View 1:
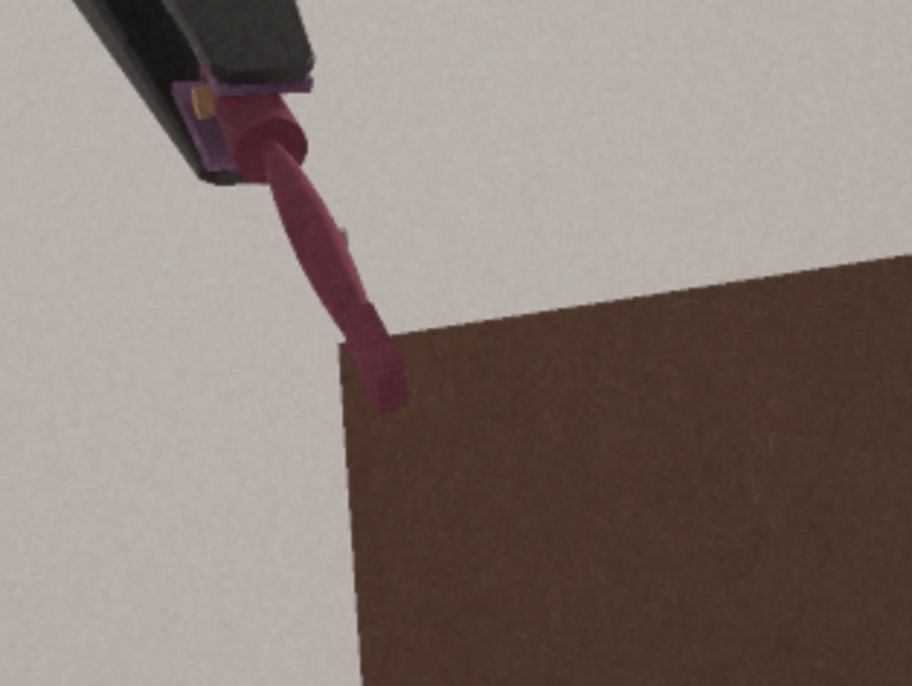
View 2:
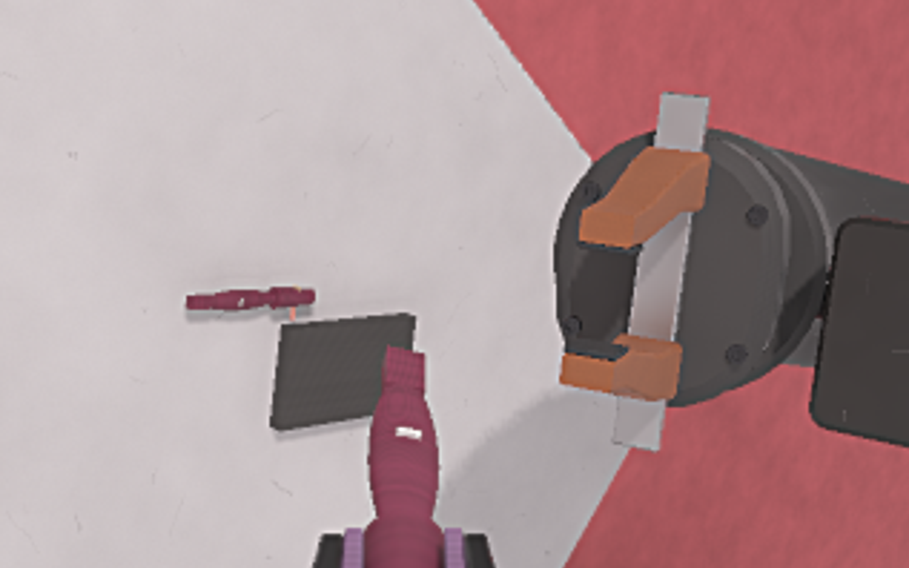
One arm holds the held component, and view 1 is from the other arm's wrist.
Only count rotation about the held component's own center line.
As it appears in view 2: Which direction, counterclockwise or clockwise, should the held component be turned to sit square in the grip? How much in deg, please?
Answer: 13° counterclockwise
